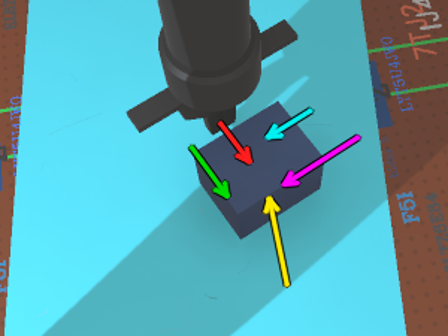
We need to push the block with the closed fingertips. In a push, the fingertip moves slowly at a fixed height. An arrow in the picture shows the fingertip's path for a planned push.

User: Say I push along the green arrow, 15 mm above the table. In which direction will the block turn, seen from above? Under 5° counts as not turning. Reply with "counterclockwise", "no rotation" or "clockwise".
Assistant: counterclockwise
